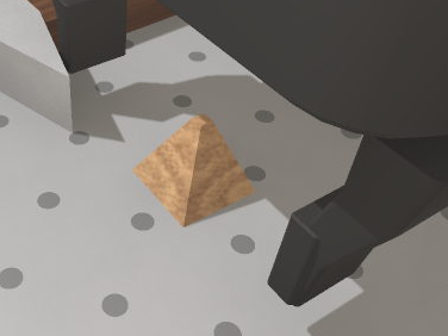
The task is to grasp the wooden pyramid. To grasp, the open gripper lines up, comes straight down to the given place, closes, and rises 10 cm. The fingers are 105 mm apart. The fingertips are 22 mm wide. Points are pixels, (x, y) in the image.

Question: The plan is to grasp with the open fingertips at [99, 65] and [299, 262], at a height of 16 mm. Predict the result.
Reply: It's held firmly, and lifts cleanly.
